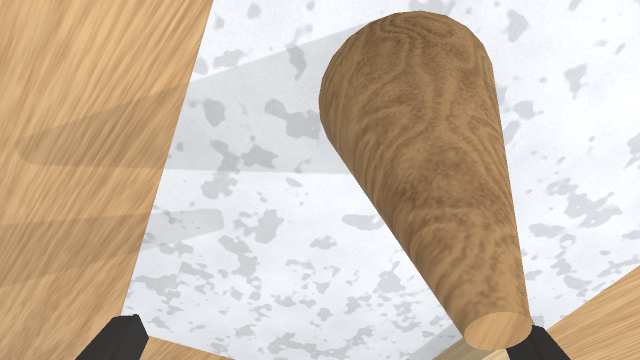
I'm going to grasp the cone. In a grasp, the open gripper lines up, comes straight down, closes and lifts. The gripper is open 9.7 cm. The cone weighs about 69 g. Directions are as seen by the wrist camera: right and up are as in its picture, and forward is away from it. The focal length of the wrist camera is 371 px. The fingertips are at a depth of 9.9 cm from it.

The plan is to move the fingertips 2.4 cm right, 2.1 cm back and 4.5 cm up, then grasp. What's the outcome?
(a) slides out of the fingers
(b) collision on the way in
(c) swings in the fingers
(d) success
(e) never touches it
a

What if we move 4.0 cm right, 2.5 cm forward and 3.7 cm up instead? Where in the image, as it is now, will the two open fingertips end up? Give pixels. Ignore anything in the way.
(297, 186) and (591, 191)

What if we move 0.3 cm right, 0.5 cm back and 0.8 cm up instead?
(147, 301) and (529, 309)

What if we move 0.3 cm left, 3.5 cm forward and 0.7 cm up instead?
(180, 268) and (450, 274)

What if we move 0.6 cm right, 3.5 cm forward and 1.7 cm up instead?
(206, 242) and (475, 247)

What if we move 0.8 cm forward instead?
(158, 314) and (494, 322)
